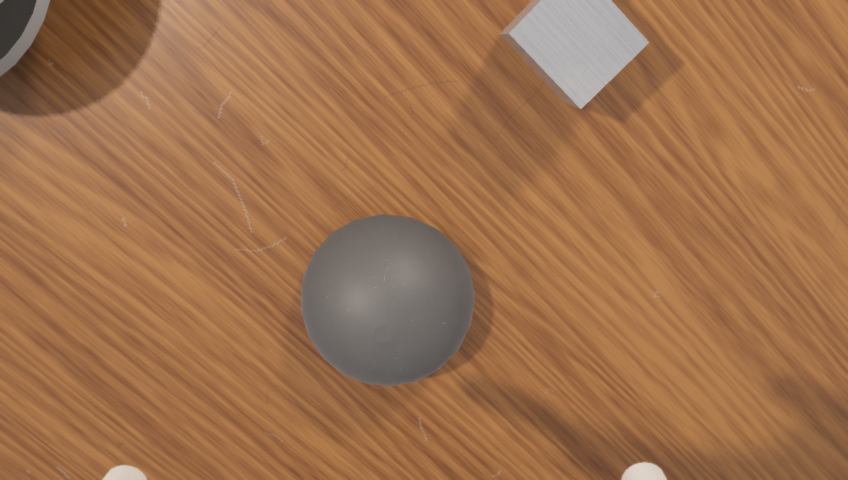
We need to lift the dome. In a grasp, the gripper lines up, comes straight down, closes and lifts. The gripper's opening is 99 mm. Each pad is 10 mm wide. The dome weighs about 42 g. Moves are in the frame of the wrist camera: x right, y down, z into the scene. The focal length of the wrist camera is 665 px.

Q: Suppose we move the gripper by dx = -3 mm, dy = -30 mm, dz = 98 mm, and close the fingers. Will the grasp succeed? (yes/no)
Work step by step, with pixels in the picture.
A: Open fingertips: (254, 297) and (530, 295)
Their height above the table: 10 mm
Way in: clear.
The fingers overlap it by 23 mm from their tips.
Width at the pads: 59 mm
Once gripped, the pads press on it about 25° from head-on.
Weight: about 42 g
Center of mass: (386, 310), 4 mm horizontally from the middle of where it's gripped
The pads can hold that.
Answer: yes
